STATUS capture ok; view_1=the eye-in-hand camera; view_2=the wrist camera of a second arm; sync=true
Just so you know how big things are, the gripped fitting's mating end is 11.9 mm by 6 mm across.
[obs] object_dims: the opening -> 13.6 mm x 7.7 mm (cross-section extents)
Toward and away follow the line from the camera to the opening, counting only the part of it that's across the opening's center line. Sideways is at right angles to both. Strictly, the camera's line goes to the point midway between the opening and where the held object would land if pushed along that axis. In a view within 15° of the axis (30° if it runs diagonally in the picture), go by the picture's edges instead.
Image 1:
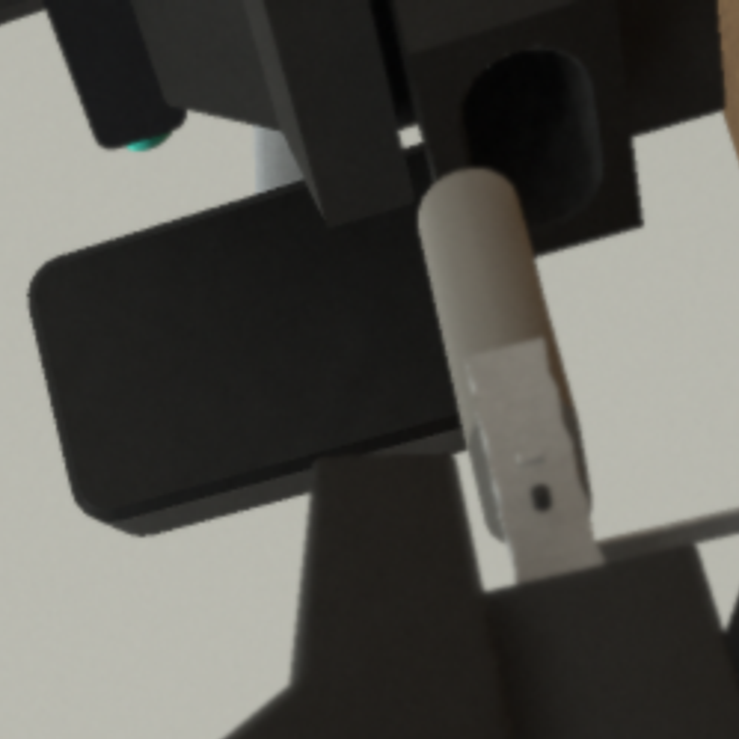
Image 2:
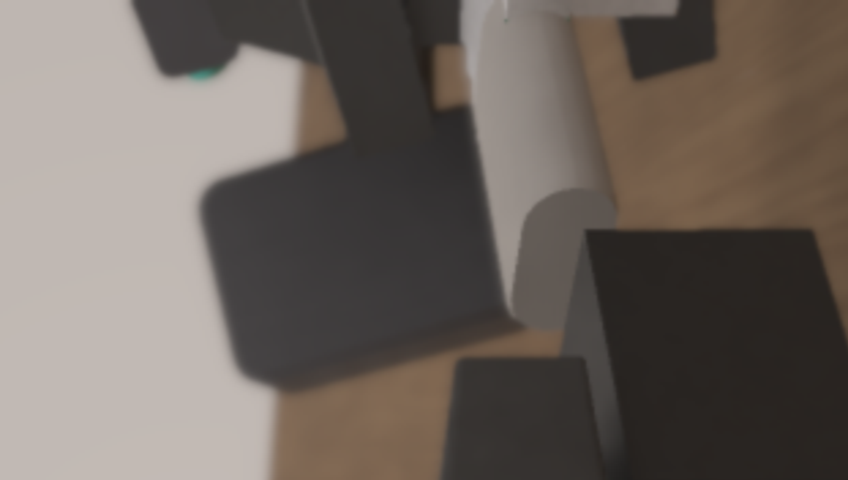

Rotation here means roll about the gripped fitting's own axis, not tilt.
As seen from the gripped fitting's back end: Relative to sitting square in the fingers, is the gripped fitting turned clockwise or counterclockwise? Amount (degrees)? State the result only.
17° counterclockwise

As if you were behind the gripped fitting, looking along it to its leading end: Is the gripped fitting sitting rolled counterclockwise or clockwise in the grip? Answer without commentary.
counterclockwise
